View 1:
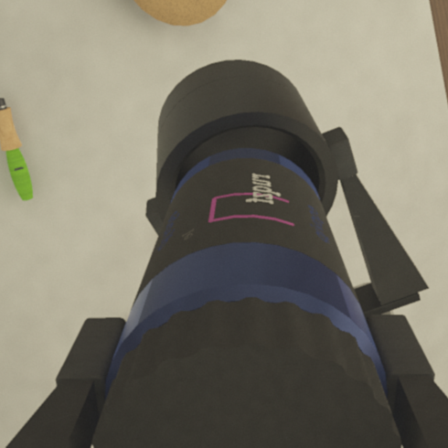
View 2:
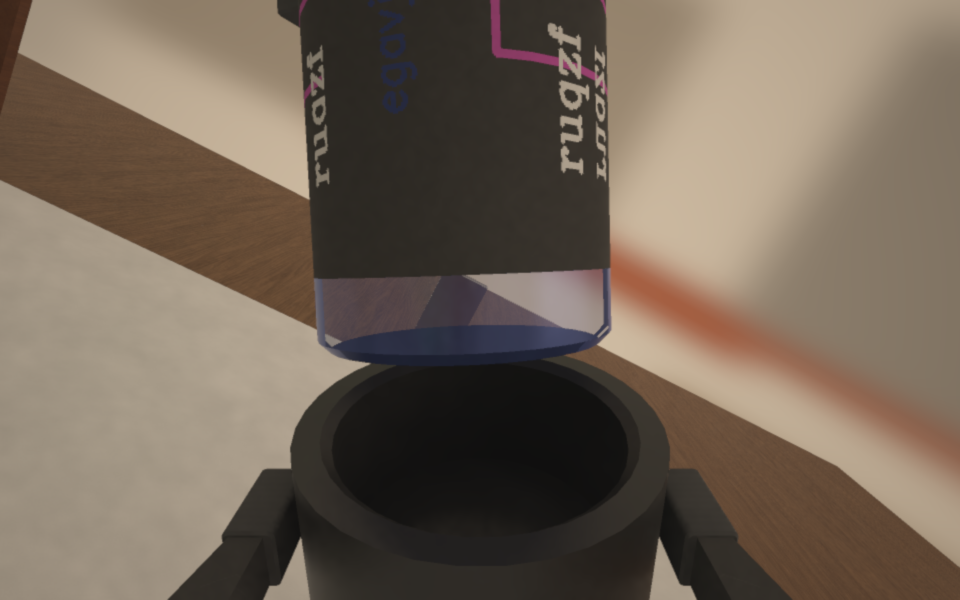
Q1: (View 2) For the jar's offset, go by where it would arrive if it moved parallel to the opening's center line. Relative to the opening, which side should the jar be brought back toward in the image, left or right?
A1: Right
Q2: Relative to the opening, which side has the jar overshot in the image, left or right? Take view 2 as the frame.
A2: Left
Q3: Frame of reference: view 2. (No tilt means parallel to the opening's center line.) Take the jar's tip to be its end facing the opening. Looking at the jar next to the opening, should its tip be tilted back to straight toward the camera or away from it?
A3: Its tip should be tilted back away from the camera.
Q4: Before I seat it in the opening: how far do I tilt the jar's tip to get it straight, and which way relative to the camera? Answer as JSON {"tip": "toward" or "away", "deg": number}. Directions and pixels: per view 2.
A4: {"tip": "away", "deg": 16}
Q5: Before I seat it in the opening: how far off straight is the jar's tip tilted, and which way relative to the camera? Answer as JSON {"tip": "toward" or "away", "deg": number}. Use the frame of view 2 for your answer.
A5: {"tip": "toward", "deg": 16}
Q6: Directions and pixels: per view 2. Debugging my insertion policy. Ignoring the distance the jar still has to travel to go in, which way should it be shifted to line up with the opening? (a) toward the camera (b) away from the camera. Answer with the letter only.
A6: a
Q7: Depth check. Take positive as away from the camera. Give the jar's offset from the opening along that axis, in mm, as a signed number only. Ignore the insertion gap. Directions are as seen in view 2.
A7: +2
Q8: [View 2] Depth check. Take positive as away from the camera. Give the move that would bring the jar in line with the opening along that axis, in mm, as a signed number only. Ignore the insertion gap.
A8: -2
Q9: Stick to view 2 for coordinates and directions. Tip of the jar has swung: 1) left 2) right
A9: 2
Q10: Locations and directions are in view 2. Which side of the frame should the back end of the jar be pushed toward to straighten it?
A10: Right
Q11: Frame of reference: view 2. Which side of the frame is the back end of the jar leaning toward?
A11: Left
